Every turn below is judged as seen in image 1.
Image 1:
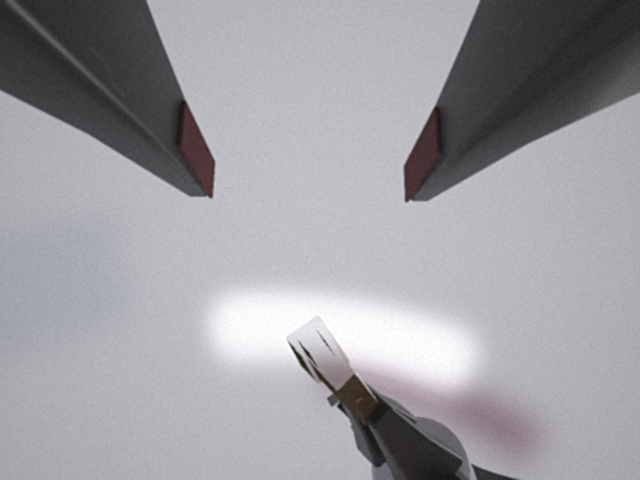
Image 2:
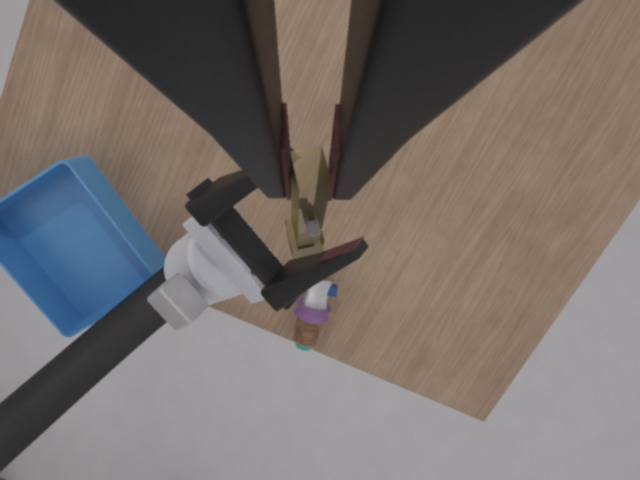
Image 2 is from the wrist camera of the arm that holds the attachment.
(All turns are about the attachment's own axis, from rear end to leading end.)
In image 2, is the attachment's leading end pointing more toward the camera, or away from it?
Away
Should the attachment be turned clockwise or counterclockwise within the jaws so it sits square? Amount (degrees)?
Counterclockwise, 14°
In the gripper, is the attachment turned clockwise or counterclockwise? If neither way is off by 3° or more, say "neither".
Clockwise
